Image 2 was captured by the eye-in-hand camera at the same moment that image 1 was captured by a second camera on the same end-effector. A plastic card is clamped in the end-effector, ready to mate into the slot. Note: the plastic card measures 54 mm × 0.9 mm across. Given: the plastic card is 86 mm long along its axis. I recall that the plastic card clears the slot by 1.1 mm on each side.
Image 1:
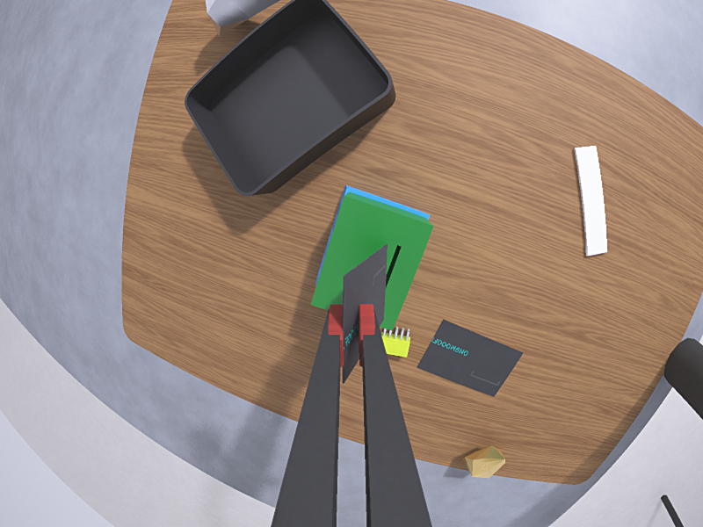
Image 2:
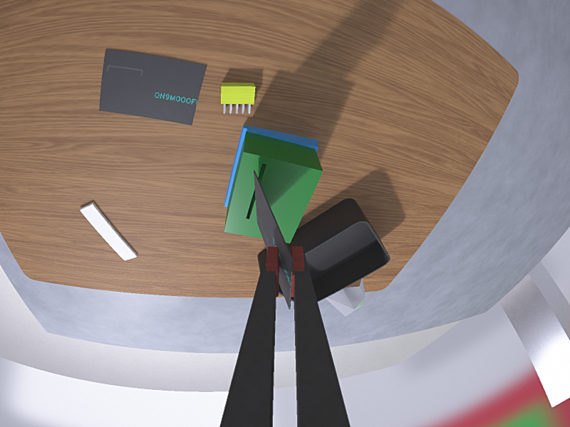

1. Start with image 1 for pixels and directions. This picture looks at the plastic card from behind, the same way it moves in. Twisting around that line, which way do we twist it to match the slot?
Clockwise.
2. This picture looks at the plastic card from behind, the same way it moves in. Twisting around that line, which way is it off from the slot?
Counterclockwise.
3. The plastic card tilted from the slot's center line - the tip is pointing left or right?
Right
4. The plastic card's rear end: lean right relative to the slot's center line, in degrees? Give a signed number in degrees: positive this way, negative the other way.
-13
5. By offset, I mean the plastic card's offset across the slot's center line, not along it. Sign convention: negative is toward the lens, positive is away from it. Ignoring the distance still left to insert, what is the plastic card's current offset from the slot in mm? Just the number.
-1.6
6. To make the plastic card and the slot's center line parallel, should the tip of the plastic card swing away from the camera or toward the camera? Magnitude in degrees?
Toward, 5 degrees
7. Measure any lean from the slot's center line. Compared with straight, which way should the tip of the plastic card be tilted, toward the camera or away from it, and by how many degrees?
Toward the camera, 5°
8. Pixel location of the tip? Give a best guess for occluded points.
[385, 282]
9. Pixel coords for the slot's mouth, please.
[385, 282]
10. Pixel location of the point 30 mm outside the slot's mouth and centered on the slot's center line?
[386, 299]
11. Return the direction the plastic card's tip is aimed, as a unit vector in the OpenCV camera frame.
[0.31, -0.21, 0.93]
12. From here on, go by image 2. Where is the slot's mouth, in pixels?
[255, 193]
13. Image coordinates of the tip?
[255, 198]
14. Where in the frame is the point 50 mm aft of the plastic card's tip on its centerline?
[273, 244]
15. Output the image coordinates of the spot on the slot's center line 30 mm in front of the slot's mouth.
[254, 217]
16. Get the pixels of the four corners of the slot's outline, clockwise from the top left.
[262, 163], [266, 164], [249, 219], [245, 218]
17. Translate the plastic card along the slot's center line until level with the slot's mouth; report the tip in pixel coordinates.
[256, 194]
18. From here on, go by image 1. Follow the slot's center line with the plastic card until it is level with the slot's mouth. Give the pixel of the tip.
[385, 280]
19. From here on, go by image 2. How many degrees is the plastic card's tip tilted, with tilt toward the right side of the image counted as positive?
-14°
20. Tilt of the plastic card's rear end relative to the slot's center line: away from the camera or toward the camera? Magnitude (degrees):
Away, 2 degrees
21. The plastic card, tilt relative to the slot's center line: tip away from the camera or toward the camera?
Toward
